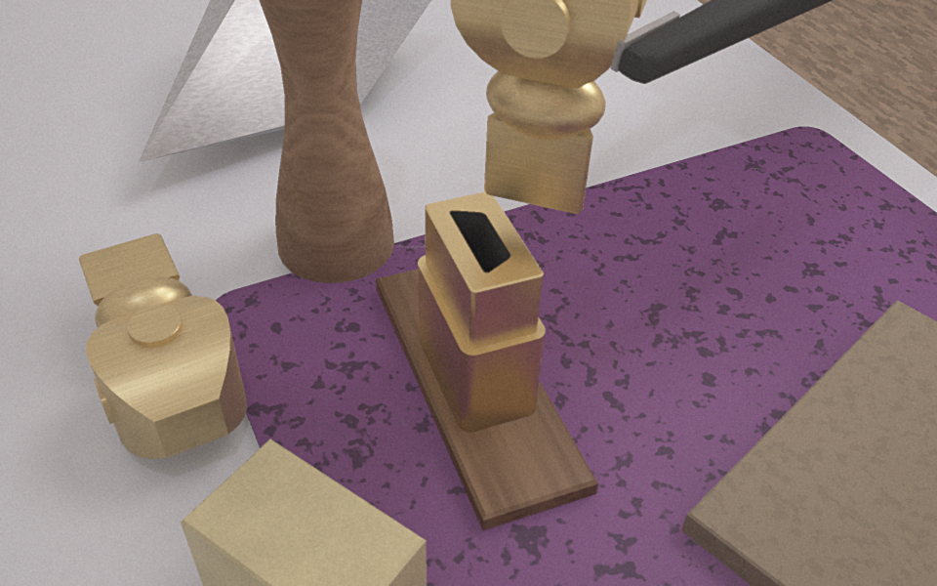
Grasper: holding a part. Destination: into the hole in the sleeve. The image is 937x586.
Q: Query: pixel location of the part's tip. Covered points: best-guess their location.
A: (536, 195)
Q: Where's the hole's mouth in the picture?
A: (481, 237)
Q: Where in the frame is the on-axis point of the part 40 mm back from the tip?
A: (551, 38)
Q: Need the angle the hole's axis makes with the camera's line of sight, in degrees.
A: 50.0 degrees
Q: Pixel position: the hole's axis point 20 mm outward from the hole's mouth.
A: (485, 168)
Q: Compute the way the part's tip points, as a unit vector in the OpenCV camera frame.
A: [-0.03, 0.72, 0.69]
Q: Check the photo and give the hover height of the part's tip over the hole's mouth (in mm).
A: 8.5 mm
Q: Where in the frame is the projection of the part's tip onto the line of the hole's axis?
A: (483, 209)
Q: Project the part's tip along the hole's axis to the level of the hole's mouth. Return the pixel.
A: (533, 223)
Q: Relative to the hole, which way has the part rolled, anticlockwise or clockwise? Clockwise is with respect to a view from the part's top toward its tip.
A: anticlockwise
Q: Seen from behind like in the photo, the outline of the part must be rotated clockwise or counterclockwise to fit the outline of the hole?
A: clockwise
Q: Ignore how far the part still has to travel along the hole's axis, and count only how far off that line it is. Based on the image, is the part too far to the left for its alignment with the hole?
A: No
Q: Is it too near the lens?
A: No
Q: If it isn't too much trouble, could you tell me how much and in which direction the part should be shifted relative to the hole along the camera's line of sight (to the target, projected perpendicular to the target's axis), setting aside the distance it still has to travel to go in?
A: 6.7 mm toward the camera
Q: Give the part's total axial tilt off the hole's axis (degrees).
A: 0.0 degrees
